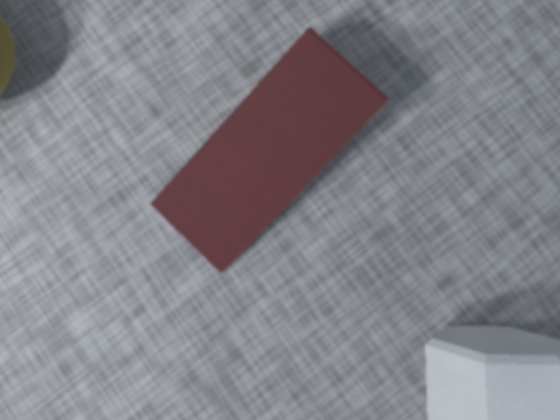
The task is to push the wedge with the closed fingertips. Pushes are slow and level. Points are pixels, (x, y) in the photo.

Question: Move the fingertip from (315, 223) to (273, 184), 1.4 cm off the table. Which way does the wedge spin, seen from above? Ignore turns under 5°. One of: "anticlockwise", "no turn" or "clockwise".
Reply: clockwise
